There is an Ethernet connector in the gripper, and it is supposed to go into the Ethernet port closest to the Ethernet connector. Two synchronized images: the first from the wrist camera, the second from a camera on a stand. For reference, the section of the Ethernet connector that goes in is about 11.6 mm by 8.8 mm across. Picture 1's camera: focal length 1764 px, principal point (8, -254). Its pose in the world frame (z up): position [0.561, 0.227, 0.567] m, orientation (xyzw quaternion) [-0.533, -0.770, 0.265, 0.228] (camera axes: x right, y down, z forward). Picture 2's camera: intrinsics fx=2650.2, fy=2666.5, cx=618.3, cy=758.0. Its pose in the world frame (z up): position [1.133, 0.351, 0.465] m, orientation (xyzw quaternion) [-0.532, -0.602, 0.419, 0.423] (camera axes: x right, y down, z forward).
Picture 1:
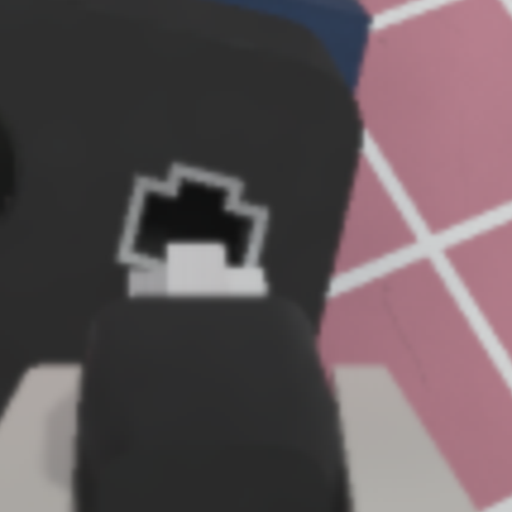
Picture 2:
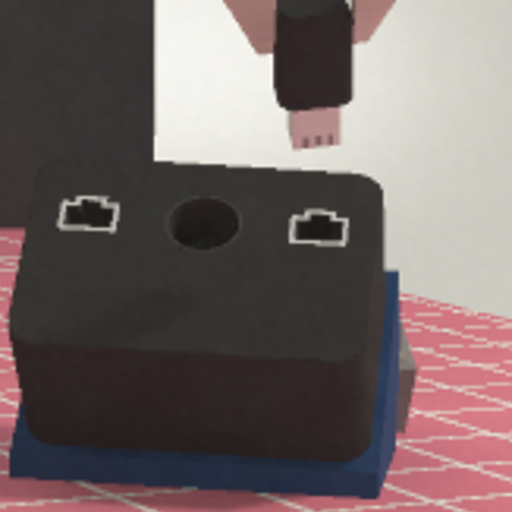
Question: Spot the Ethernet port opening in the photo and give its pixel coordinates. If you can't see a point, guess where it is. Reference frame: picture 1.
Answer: (193, 235)

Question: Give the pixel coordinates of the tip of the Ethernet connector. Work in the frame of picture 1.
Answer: (196, 305)

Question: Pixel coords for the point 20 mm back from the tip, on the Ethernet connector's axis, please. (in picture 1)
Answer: (203, 388)

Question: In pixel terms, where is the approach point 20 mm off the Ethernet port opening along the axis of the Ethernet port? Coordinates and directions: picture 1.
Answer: (193, 285)

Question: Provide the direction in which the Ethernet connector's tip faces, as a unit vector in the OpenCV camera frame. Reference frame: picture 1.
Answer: [0.08, -0.01, 1.00]

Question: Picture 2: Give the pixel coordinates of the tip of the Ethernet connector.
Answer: (314, 138)

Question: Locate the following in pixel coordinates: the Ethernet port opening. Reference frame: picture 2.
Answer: (318, 230)

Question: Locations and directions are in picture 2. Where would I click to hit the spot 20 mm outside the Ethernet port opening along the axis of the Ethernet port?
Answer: (315, 171)

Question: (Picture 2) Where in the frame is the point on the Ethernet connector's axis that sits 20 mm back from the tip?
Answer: (313, 76)

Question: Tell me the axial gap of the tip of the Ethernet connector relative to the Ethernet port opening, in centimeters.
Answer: 3.00

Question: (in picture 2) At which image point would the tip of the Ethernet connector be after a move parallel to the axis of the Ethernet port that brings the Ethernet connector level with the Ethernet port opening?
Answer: (319, 228)

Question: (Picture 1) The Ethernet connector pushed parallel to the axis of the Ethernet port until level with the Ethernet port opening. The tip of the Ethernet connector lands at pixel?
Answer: (195, 227)

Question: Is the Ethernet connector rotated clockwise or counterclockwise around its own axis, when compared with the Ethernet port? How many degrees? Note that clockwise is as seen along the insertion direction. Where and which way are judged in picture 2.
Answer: 15° counterclockwise

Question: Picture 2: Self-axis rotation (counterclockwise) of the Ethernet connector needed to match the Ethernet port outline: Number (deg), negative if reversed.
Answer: -15

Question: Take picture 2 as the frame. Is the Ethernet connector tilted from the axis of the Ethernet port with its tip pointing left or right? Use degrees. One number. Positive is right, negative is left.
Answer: -1

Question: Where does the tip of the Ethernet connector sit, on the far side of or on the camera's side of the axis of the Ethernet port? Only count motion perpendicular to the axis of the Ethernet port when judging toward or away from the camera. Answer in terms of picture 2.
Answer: Far side

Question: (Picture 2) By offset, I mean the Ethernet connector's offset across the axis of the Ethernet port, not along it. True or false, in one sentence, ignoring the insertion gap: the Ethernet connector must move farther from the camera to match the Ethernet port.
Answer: False, it must not move farther from the camera.

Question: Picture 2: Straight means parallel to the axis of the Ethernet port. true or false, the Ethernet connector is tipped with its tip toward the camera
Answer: false

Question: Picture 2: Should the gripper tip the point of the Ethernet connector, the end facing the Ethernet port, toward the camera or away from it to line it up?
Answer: Toward the camera
